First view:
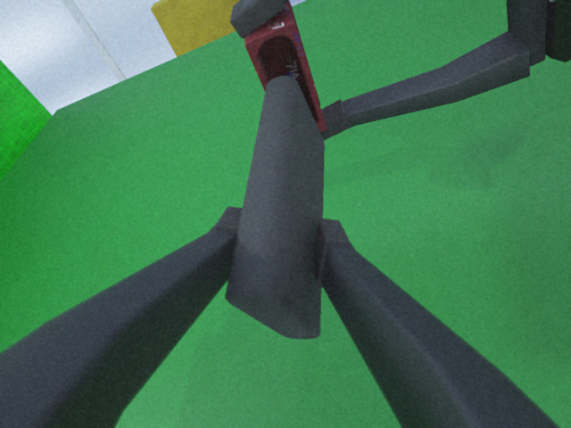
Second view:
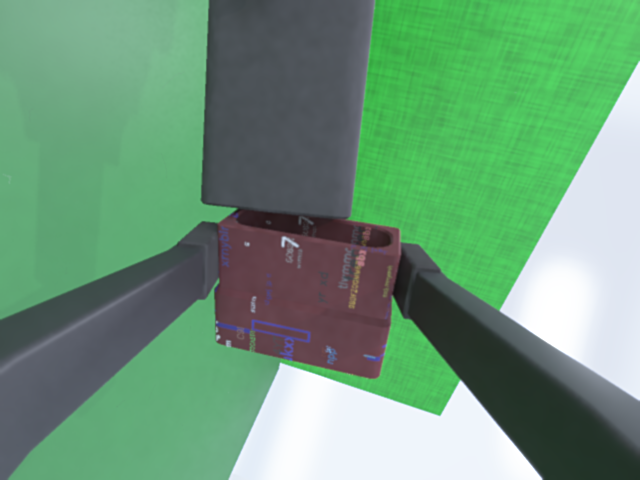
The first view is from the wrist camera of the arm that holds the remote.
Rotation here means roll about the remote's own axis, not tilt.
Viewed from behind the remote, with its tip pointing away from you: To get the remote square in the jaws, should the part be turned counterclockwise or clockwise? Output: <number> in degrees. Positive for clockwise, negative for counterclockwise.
30
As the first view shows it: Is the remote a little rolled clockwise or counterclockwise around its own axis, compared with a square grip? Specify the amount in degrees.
Counterclockwise, 30°
